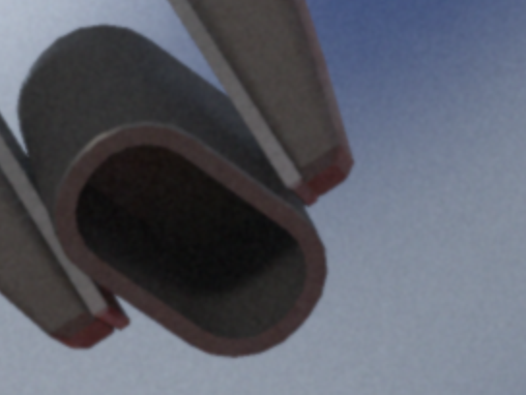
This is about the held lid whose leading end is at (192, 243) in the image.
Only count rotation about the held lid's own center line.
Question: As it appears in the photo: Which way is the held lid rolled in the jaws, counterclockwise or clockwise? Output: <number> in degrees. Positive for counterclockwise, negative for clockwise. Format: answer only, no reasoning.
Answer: 19
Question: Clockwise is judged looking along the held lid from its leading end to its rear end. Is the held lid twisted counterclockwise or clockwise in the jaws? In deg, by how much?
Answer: 19 degrees counterclockwise
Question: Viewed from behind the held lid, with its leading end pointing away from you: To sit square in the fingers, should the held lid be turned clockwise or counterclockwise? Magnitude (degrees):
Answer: 19 degrees counterclockwise
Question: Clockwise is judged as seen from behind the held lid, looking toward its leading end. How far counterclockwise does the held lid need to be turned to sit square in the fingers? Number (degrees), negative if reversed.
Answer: 19
